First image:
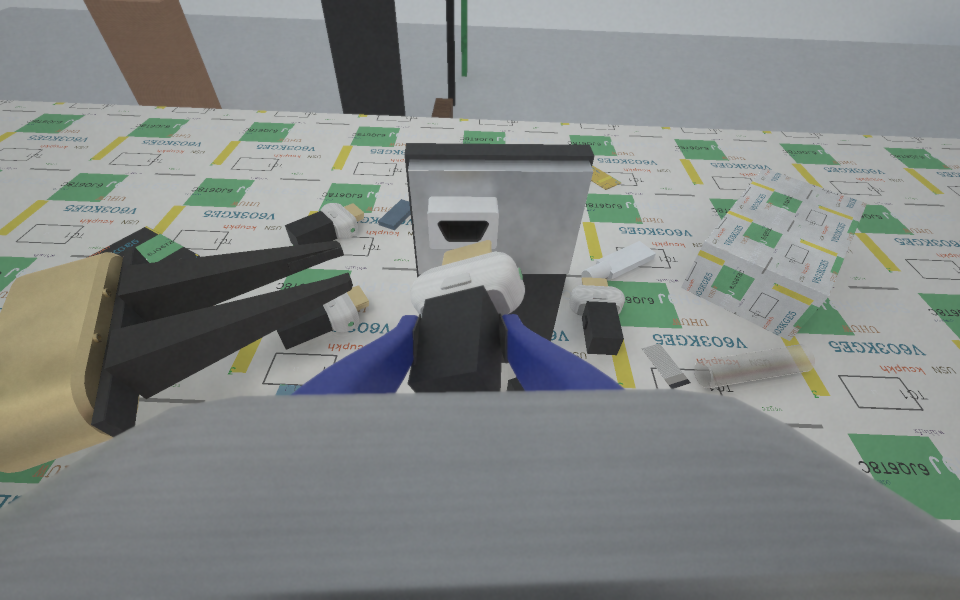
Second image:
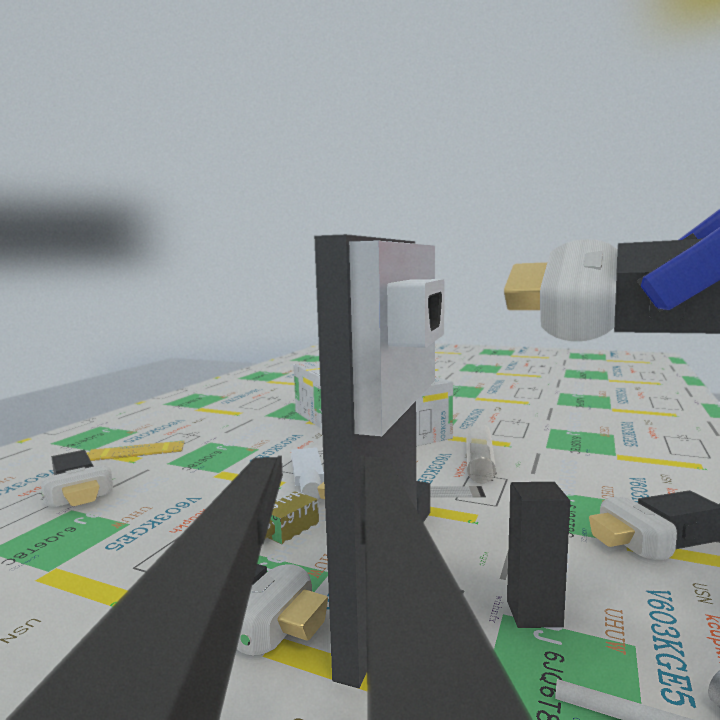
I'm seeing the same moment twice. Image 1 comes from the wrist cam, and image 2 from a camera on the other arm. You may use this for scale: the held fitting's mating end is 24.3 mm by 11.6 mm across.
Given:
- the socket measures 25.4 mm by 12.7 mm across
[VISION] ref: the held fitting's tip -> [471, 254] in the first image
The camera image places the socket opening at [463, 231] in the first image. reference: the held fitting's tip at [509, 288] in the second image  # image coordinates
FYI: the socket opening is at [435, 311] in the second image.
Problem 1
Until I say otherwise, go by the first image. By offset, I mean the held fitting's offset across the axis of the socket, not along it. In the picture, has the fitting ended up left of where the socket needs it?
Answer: No
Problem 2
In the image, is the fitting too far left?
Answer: No
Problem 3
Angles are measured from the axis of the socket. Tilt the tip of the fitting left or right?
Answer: Left
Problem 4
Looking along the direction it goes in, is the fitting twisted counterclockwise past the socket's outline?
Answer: Yes.
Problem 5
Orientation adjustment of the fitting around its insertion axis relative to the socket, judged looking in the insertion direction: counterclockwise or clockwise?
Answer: clockwise
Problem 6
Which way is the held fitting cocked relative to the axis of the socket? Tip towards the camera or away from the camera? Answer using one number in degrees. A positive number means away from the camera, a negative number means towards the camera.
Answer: 1
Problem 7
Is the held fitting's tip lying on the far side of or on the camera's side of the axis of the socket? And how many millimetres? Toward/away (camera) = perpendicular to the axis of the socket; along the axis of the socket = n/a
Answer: 8.5 mm to the camera's side
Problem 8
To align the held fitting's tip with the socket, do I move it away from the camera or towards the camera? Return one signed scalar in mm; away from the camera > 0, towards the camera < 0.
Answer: 8.5
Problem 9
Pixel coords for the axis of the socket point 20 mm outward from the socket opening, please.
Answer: [463, 255]
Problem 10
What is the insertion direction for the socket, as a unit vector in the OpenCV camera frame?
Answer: [-0.04, -0.73, 0.69]
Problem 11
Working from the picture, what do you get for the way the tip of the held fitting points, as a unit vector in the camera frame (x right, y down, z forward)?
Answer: [0.06, -0.71, 0.70]
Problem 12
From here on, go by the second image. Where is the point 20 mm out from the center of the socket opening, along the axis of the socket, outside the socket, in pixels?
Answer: [485, 311]
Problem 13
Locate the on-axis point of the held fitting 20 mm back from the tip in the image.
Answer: [564, 287]
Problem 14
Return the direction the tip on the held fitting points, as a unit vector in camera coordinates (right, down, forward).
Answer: [-0.90, -0.04, 0.43]
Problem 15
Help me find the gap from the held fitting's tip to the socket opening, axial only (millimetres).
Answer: 28.8
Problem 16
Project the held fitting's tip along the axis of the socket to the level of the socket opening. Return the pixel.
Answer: [437, 289]
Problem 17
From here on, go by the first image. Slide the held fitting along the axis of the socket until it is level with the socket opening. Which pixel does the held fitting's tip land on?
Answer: [470, 218]
